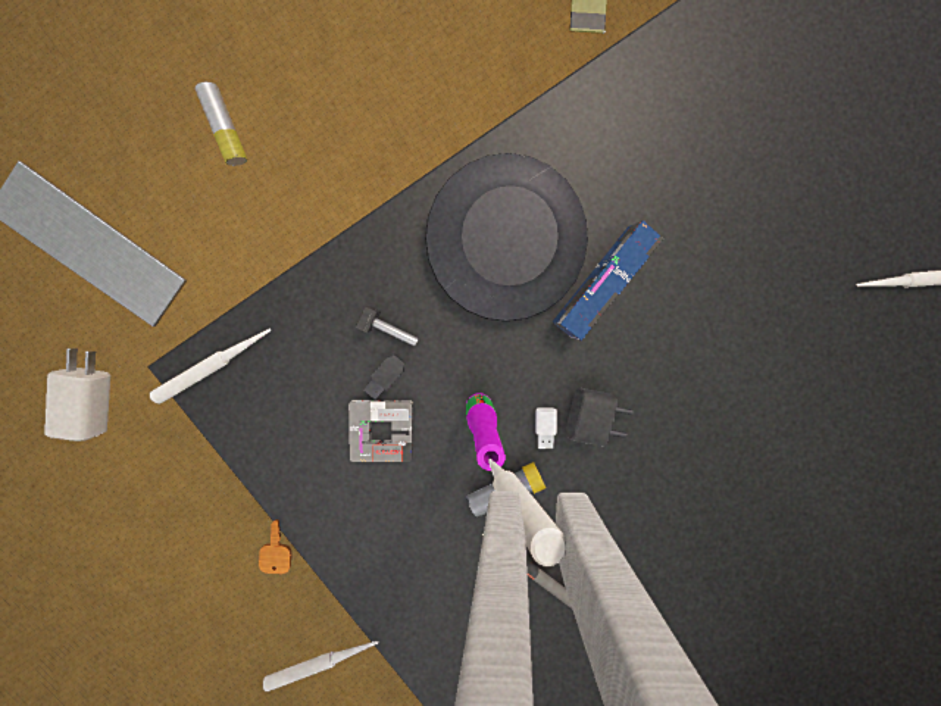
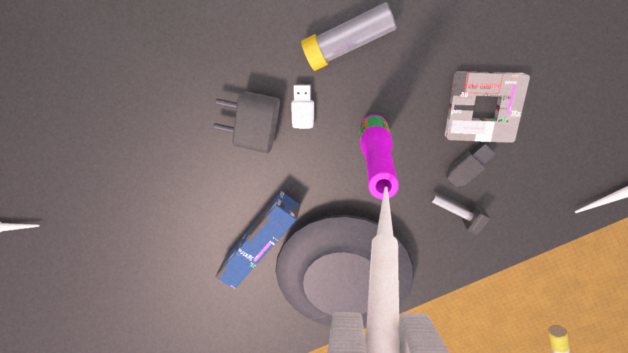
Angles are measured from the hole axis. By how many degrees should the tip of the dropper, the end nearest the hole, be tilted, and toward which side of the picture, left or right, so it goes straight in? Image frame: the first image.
6° to the right
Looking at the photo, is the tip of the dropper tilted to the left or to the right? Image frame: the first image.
To the left.
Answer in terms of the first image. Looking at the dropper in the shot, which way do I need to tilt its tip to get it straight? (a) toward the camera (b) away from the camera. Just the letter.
a
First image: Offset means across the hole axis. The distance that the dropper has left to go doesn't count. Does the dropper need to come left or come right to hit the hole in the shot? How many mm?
Right, 1 mm
